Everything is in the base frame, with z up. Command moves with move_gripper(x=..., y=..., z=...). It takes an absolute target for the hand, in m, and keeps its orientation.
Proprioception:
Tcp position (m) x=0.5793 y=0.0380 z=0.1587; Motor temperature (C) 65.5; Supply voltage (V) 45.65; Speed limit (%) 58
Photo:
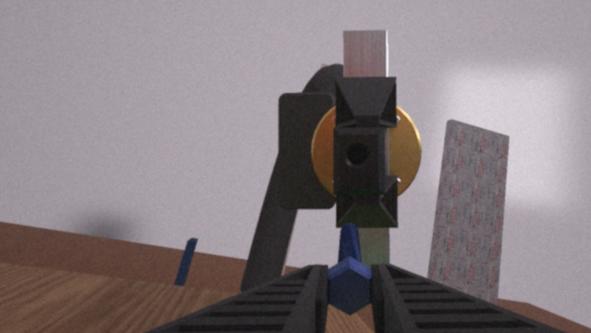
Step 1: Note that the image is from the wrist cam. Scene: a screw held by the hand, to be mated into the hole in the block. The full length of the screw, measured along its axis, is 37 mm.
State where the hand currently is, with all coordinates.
x=0.5793 y=0.0380 z=0.1587
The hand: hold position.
move_gripper(x=0.5793, y=0.0380, z=0.1587)
